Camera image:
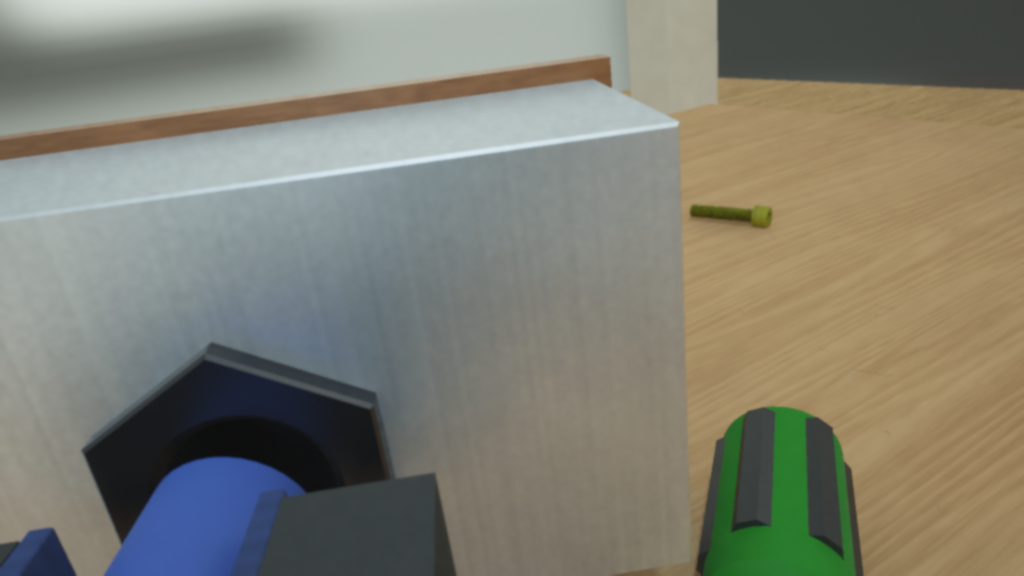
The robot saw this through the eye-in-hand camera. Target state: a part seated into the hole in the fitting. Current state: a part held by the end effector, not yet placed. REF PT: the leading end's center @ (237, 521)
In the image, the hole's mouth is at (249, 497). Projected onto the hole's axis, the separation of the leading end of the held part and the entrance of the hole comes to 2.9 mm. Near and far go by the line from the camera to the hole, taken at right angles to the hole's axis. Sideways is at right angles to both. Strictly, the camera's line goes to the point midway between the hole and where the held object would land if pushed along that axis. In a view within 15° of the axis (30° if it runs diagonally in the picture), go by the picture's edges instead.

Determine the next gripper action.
Swing the part's rear end 3 deg right and 7 deg toward the camera, pivoting on its leading end. Shift the part 0.9 mm toward the camera. Then guide it straight in.
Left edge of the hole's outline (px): (163, 473)
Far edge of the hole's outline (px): (225, 560)
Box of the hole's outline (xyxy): [160, 425, 335, 563]
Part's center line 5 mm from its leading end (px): (219, 561)
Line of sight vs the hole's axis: 40 deg
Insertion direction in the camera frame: [-0.10, -0.37, 0.92]
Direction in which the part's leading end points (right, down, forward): [-0.01, -0.45, 0.89]
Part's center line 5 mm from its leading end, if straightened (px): (223, 557)
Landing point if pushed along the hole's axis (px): (243, 503)
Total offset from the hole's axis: 1.0 mm
